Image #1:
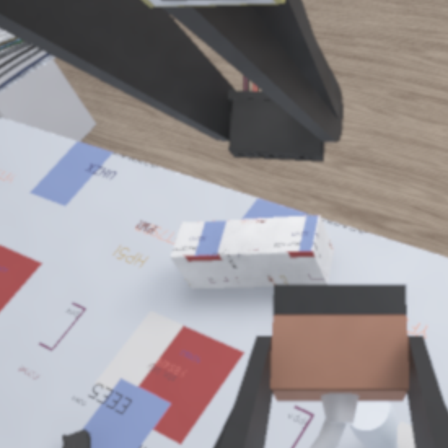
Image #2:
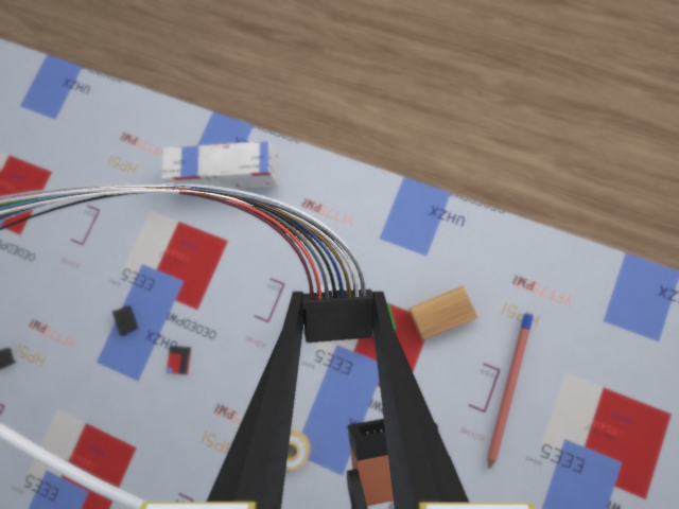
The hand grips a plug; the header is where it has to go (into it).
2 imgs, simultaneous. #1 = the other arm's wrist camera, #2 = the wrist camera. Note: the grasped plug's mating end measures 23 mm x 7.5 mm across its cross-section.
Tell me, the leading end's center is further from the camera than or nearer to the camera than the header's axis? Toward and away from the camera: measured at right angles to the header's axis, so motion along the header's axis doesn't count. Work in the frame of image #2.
nearer
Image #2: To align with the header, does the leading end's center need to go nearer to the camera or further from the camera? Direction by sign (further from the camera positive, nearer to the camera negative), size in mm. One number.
3
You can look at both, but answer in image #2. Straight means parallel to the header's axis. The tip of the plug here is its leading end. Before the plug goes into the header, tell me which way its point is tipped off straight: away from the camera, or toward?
Away
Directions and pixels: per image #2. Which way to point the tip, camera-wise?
Toward the camera.
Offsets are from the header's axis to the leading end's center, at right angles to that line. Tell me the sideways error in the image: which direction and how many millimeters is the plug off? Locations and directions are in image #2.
Left, 15 mm
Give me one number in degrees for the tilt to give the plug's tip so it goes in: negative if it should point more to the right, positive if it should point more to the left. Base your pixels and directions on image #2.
-6°
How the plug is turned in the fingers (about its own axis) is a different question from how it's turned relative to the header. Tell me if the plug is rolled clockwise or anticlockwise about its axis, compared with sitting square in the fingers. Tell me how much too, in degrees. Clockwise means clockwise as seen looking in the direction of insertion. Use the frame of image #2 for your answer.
9° anticlockwise
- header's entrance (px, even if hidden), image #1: (339, 293)
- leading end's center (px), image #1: (276, 156)
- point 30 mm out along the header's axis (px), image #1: (340, 176)
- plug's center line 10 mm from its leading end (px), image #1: (279, 116)
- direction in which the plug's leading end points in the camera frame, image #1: [-0.06, 1.00, -0.06]
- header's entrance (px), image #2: (391, 425)
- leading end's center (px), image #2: (338, 335)
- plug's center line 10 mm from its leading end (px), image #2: (338, 309)
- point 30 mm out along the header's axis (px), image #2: (382, 343)
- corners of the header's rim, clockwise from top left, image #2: (357, 426), (419, 415), (426, 423), (362, 435)
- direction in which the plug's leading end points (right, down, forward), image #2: [0.00, 0.94, 0.34]
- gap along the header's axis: 35 mm
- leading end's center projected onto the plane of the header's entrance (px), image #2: (349, 433)
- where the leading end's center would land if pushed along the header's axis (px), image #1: (272, 293)
